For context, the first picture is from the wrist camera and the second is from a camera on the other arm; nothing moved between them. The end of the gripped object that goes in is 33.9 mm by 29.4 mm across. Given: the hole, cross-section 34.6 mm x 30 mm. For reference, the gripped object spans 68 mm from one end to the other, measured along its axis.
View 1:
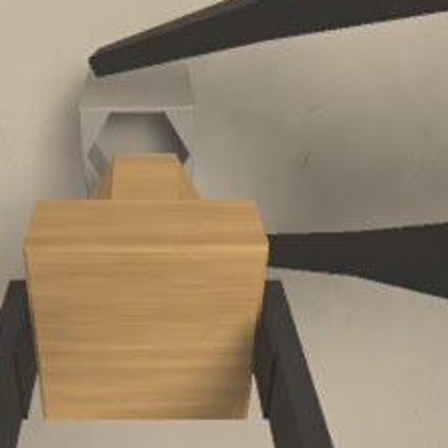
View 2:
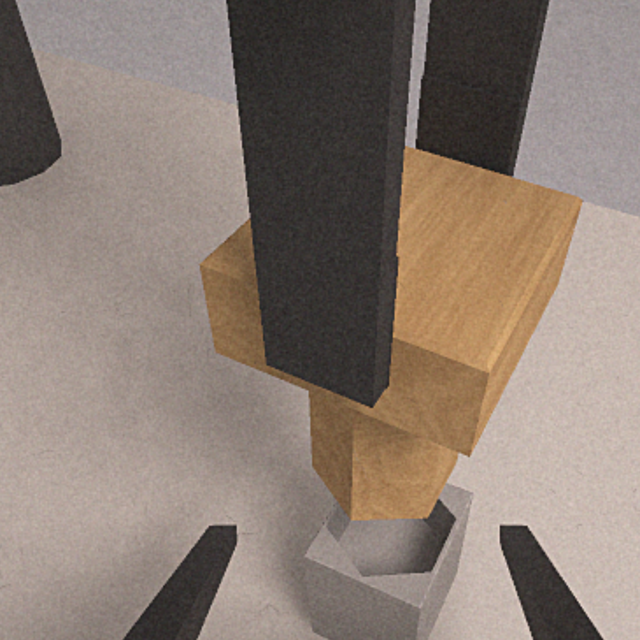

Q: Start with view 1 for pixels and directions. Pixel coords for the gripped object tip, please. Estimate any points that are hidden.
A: (145, 197)
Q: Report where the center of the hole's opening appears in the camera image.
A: (138, 155)
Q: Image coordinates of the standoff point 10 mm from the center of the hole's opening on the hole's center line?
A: (138, 168)
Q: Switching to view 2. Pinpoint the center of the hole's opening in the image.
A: (391, 522)
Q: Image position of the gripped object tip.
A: (384, 467)
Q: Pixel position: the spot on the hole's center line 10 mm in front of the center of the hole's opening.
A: (392, 501)
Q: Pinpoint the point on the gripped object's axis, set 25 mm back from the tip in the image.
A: (390, 397)
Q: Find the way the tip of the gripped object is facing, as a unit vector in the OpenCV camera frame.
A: [-0.04, 0.66, 0.75]
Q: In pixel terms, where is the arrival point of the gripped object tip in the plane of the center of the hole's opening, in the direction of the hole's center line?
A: (382, 526)
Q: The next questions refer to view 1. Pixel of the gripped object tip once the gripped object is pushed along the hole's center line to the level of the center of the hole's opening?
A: (145, 159)
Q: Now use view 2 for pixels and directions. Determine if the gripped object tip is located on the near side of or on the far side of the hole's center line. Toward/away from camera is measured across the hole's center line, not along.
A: near side
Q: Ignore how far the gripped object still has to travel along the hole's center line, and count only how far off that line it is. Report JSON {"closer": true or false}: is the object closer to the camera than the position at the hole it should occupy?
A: {"closer": true}
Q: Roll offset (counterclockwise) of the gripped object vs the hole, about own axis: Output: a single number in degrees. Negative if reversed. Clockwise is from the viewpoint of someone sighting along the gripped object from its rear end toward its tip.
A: -1
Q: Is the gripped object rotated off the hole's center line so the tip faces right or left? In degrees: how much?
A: 1° left
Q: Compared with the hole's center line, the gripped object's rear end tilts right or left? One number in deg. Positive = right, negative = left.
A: 1
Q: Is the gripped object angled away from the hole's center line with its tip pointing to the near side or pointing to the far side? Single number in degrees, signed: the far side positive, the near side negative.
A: 1
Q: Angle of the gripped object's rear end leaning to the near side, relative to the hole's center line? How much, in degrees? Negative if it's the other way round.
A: 1
